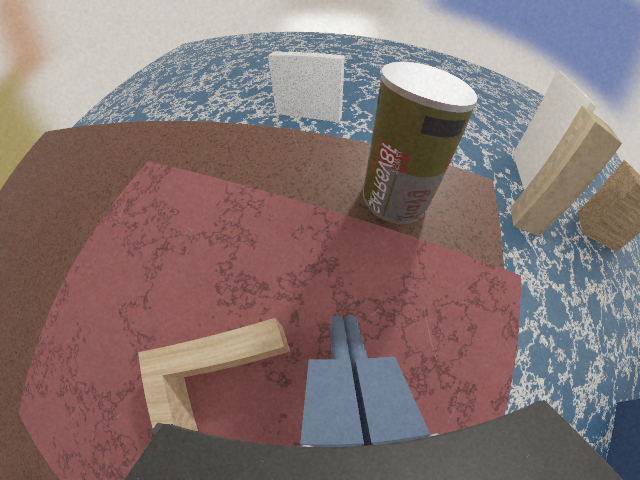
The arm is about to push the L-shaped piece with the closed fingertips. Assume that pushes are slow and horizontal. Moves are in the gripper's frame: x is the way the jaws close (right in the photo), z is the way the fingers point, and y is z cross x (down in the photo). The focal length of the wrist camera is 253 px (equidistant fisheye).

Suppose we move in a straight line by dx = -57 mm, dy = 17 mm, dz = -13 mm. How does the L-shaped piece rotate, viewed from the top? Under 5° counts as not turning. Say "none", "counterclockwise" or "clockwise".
none

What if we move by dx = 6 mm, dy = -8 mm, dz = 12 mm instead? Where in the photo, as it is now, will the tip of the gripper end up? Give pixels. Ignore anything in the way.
[351, 309]

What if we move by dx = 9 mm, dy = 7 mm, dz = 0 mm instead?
[357, 336]

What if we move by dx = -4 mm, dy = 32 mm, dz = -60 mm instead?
[340, 431]

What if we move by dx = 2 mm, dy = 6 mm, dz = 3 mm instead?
[345, 333]
